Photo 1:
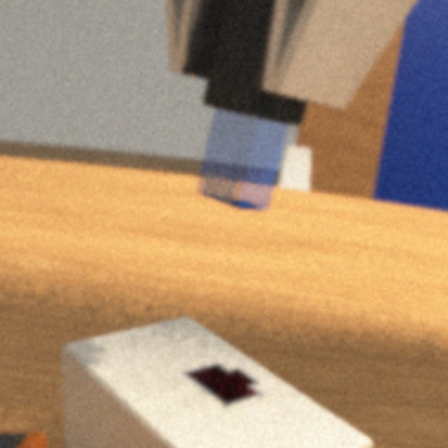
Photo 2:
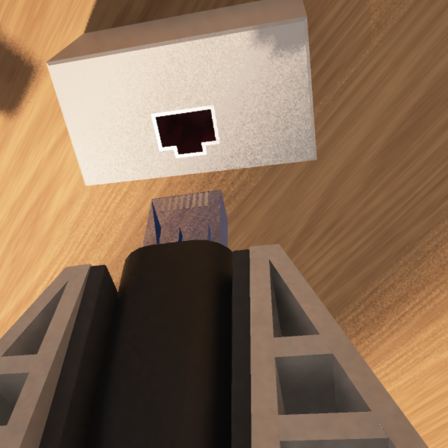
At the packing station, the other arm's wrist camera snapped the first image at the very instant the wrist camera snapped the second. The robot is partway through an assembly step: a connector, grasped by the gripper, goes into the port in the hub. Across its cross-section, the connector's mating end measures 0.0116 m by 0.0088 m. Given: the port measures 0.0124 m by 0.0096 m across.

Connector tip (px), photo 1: (231, 202)
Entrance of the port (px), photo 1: (221, 383)
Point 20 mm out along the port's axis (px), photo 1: (232, 281)
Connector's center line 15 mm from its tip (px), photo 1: (251, 115)
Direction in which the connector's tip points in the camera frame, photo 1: [-0.24, 0.93, 0.29]
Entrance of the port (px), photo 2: (185, 128)
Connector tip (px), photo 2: (190, 209)
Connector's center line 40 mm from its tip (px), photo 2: (167, 440)
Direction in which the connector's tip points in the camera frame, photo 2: [0.09, -0.65, 0.75]
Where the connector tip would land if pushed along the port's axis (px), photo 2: (209, 133)
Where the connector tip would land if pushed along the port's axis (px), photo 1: (213, 369)
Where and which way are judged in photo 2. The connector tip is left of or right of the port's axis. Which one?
Right
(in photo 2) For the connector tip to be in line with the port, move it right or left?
Left
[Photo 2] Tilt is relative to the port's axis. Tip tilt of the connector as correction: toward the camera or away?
As correction, the tip should be tilted 7° away from the camera.
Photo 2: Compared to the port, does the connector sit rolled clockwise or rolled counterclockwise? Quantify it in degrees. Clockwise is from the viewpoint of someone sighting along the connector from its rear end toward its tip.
Counterclockwise, 1 degree
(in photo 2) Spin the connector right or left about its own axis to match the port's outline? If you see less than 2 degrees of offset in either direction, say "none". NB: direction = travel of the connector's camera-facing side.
none
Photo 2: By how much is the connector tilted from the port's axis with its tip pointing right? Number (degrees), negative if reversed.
-6
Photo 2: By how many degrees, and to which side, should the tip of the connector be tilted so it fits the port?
6° to the right
